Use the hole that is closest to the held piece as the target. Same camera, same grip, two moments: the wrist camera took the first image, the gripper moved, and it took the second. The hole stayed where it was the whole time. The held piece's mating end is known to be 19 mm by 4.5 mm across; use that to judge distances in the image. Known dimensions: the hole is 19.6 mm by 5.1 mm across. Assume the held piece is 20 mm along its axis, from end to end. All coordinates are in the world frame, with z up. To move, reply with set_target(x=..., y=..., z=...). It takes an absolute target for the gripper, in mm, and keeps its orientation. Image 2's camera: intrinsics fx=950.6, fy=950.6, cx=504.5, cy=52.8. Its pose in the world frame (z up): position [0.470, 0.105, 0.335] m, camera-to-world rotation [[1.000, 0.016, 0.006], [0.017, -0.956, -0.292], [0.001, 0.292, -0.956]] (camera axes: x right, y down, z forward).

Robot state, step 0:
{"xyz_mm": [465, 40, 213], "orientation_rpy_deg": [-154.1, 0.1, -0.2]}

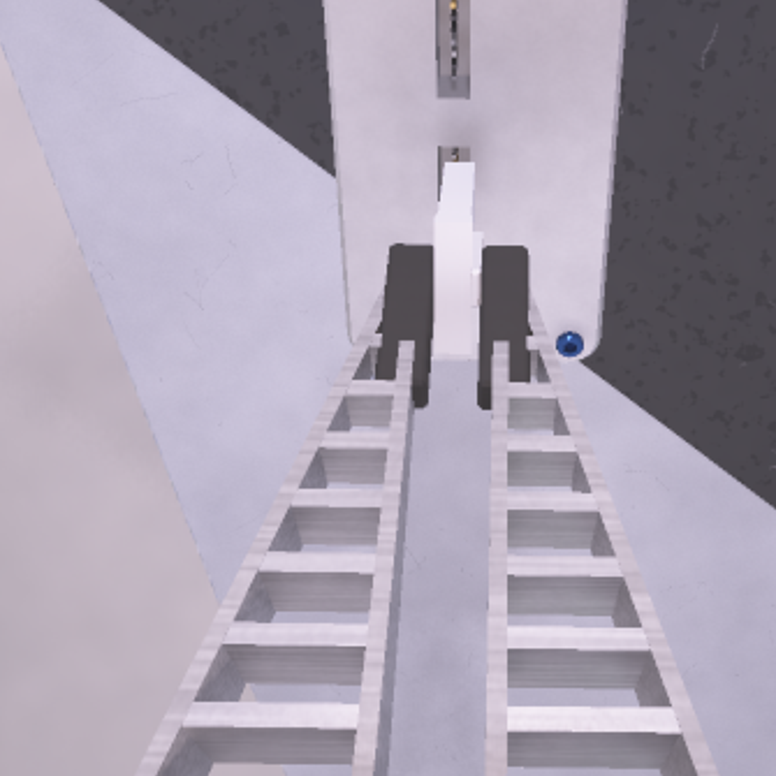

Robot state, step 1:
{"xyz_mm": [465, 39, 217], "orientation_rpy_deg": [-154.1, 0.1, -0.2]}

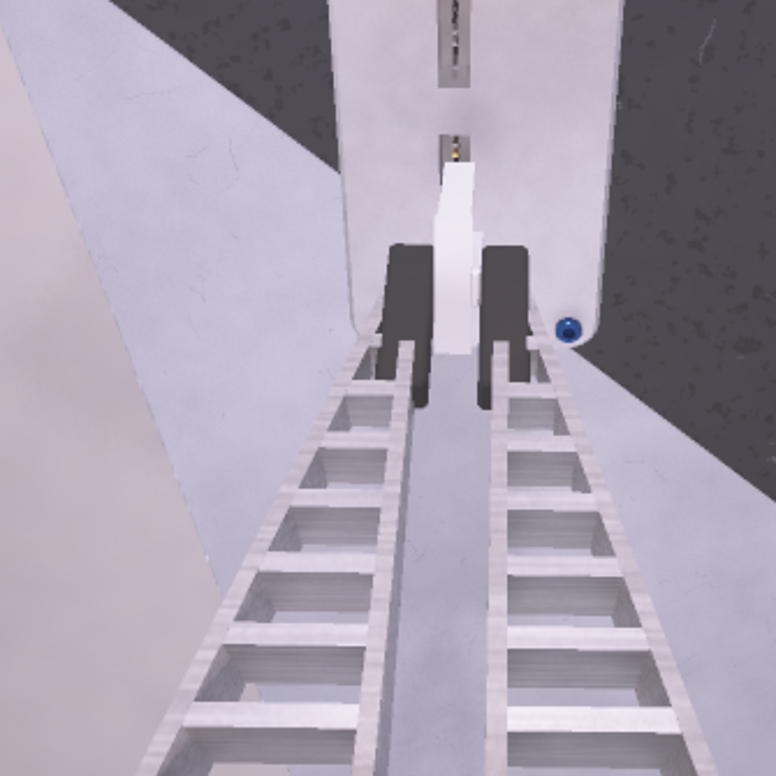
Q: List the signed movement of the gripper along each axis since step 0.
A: [0, -1, 4]
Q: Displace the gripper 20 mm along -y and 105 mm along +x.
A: set_target(x=570, y=19, z=217)
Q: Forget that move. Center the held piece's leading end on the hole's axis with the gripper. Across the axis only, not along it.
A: set_target(x=464, y=37, z=217)
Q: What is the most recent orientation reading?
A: [-154.1, 0.1, -0.2]
